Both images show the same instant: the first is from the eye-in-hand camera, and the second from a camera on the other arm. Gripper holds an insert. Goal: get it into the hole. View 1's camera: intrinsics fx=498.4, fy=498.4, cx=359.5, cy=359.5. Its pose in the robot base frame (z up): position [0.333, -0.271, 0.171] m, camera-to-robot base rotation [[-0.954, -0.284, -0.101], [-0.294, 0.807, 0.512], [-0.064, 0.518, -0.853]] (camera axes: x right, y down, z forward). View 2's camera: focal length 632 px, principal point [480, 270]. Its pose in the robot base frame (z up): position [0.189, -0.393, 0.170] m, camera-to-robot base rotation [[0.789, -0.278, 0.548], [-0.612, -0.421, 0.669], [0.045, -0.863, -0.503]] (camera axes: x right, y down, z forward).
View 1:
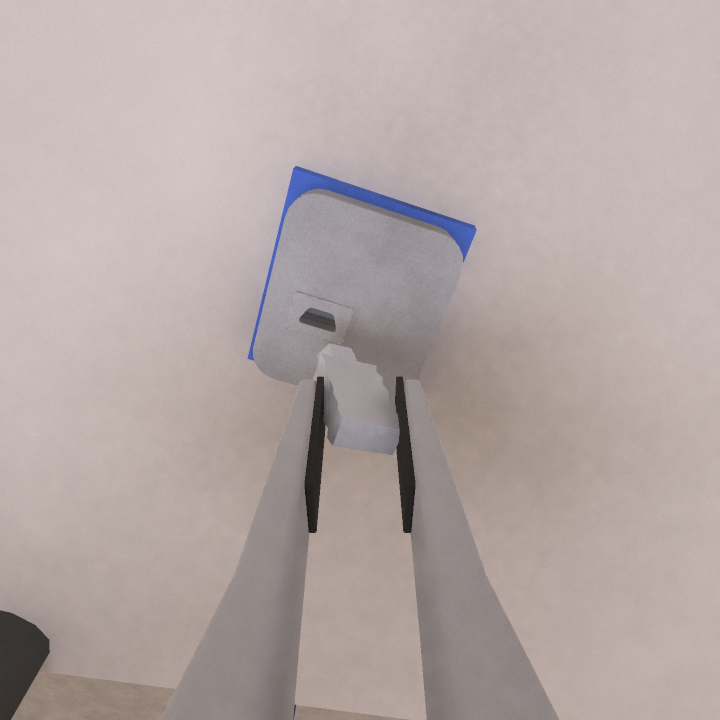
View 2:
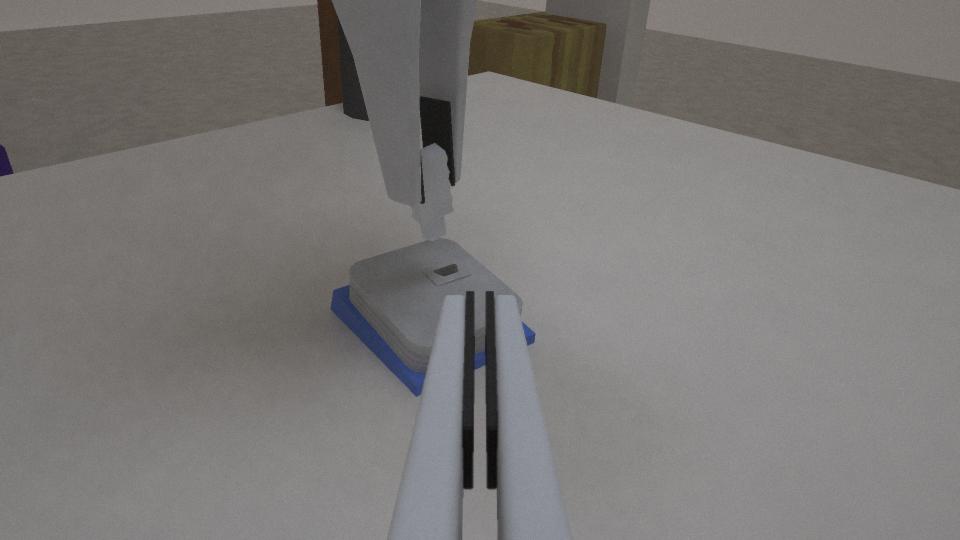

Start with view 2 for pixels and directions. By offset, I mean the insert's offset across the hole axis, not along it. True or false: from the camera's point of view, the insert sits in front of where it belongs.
True
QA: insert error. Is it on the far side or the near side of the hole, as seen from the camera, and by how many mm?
Near side, 4.8 mm
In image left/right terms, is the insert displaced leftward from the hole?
Yes
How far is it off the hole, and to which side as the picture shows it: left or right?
6.3 mm to the left
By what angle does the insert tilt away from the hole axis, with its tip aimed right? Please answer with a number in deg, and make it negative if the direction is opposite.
11
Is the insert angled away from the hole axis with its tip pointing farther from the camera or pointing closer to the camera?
farther
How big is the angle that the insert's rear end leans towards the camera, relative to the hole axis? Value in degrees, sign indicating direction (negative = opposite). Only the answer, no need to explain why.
9
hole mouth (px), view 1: [319, 319]
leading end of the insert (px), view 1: [337, 352]
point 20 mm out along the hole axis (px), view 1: [312, 342]
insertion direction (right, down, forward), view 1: [0.03, -0.42, 0.91]
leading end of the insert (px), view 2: [436, 235]
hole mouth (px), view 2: [447, 270]
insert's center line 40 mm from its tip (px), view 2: [424, 156]
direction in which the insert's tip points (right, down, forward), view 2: [0.07, 0.71, 0.70]
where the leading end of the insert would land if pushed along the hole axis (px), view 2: [432, 275]
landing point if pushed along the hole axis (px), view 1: [342, 326]
